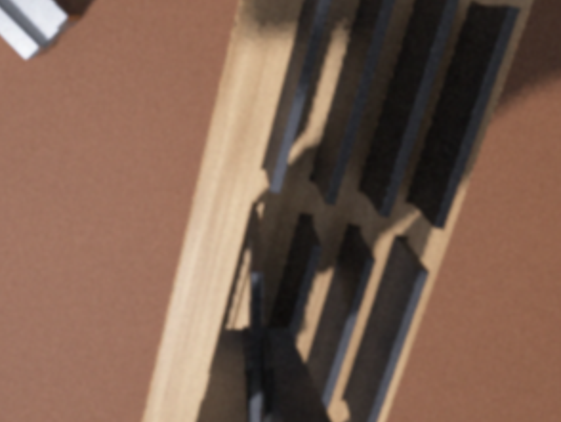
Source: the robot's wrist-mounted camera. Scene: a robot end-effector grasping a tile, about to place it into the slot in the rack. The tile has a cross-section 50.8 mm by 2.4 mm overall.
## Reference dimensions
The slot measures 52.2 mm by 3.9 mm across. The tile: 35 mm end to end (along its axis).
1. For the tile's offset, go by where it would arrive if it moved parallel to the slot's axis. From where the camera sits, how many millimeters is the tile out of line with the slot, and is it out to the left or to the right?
4.4 mm, to the right
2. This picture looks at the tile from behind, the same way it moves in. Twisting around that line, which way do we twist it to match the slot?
Clockwise.
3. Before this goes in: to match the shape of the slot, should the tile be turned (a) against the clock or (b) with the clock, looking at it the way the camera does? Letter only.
b
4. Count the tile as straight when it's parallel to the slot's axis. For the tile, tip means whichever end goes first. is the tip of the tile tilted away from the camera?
no
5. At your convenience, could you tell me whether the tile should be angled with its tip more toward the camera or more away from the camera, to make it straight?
Away
